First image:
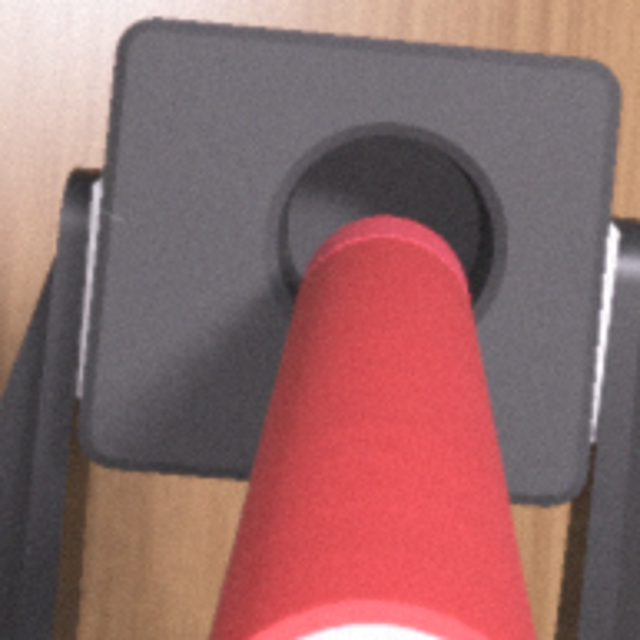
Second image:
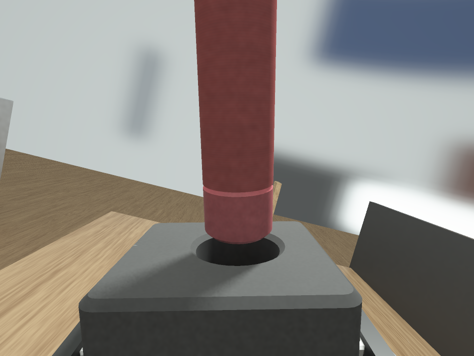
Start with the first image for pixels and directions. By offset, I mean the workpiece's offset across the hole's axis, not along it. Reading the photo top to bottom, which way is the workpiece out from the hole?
Toward the bottom
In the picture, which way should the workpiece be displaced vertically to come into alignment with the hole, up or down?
Up
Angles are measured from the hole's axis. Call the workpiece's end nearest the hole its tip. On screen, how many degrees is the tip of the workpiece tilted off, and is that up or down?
6°, up
